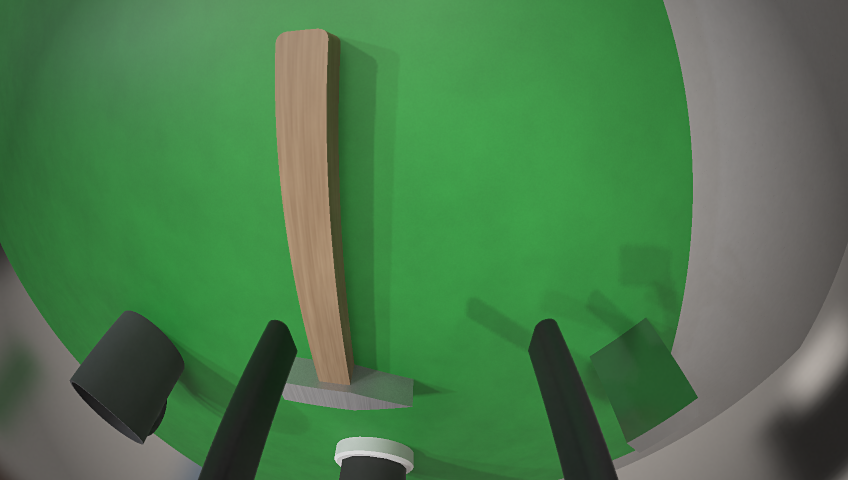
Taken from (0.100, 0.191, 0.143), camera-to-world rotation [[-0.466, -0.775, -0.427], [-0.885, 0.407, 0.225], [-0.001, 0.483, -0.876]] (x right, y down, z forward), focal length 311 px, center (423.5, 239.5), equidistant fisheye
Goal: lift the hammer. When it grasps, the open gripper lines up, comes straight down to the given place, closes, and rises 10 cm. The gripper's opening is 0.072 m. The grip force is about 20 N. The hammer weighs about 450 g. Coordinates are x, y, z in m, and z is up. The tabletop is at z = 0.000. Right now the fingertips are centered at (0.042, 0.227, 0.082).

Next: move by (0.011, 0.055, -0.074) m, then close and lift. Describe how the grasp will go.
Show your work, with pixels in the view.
Open fingertips: (259, 255) and (382, 254)
Their height above the table: 0.008 m
Way in: clear.
The fingers overlap it by 0.011 m from their tips.
Width at the pads: 0.023 m
Once gripped, the pads press on it head-on.
Weight: about 450 g
Center of mass: (331, 374), 0.098 m horizontally from the middle of where it's gripped
That's more twist than the pads can resist.
Answer: It swings in the fingers, since they grip too far from its center of mass.

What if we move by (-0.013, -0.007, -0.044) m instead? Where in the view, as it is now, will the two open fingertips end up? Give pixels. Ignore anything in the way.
(357, 277) and (524, 274)

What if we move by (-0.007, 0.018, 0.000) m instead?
(273, 362) and (484, 369)

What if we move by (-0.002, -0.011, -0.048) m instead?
(353, 248) and (524, 245)

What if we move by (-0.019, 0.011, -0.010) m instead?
(314, 359) and (508, 359)

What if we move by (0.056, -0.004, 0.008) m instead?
(160, 193) and (478, 172)

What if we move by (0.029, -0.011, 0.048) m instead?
(143, 408) and (633, 433)

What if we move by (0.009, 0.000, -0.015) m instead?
(290, 288) and (511, 287)
